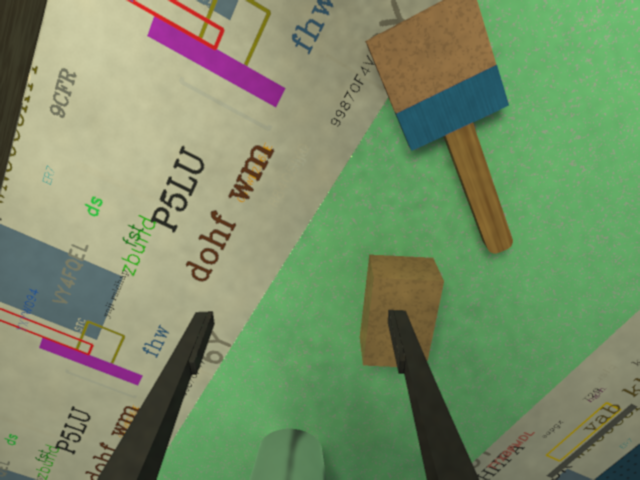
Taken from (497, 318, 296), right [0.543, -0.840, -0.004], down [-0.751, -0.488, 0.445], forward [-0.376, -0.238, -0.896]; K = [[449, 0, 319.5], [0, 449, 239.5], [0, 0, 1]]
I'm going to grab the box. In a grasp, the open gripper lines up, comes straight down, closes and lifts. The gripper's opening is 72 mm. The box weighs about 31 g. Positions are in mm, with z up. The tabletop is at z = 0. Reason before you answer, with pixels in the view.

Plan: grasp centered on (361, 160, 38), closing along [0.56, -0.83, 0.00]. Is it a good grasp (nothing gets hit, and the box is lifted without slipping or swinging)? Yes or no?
Open fingertips: (353, 330) and (454, 329)
Their height above the table: 38 mm
Way in: clear.
Between the pads: nothing. They close 4 mm short of it.
Answer: No
